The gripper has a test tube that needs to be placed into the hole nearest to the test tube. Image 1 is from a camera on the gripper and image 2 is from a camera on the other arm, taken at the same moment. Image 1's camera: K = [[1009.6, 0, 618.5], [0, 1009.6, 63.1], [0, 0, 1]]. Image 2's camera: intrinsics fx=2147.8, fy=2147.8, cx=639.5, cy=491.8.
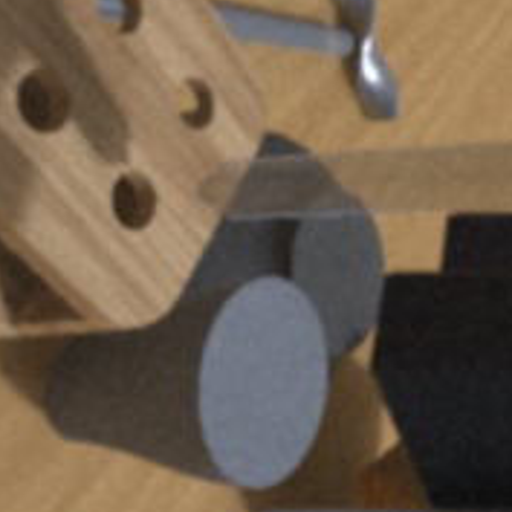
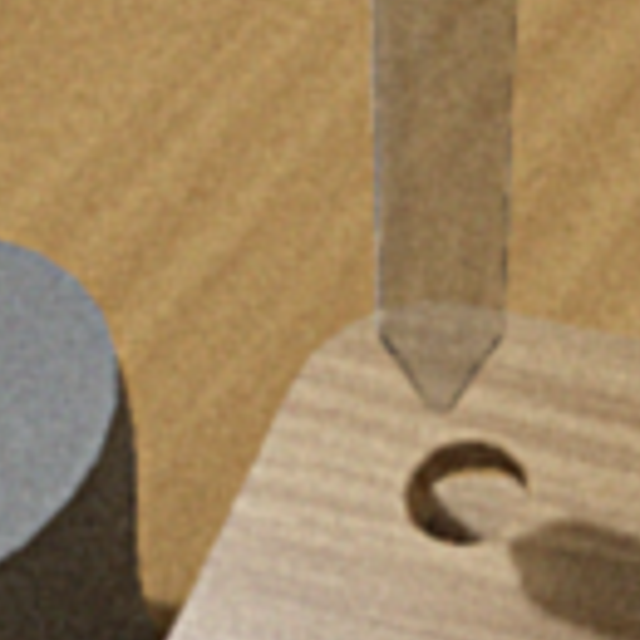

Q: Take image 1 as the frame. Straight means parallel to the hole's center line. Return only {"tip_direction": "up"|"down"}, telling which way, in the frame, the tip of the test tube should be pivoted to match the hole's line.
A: {"tip_direction": "down"}
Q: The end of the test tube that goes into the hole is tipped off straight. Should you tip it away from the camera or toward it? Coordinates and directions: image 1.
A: toward
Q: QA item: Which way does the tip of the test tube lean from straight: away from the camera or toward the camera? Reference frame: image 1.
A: The tip leans 11.6° away from the camera.
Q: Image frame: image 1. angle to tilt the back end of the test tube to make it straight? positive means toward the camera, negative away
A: -11.6°
